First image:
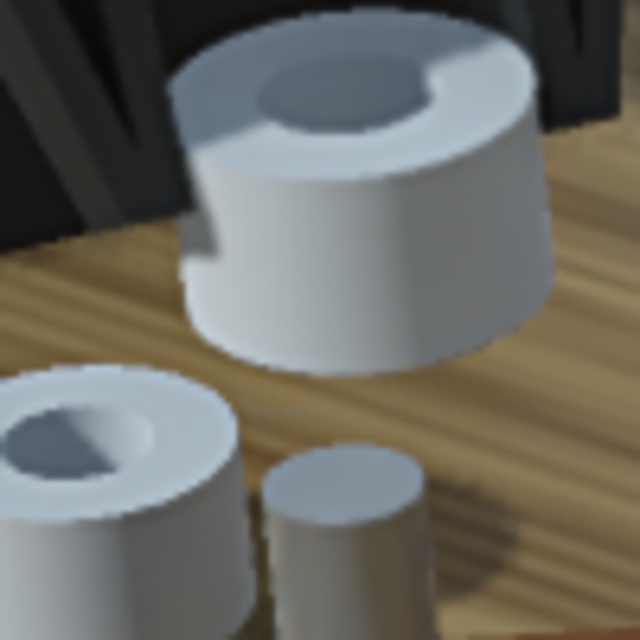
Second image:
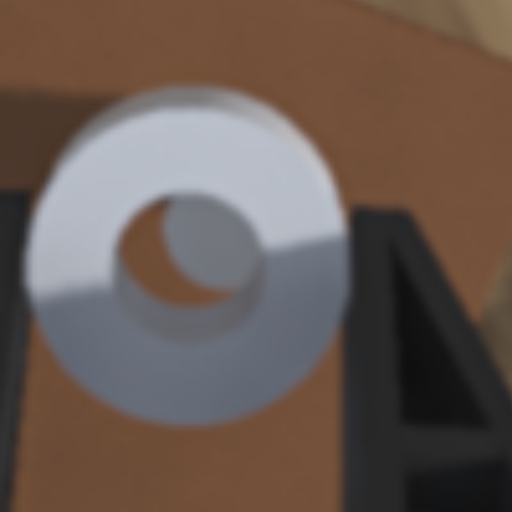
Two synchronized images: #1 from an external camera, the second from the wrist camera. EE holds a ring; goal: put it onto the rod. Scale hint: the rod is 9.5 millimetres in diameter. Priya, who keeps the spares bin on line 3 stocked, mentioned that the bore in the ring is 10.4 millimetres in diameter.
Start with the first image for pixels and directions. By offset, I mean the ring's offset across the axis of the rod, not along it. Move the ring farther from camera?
Yes
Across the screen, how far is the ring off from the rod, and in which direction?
2.9 mm to the right
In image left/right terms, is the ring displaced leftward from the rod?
No
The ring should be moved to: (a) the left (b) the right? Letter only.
a
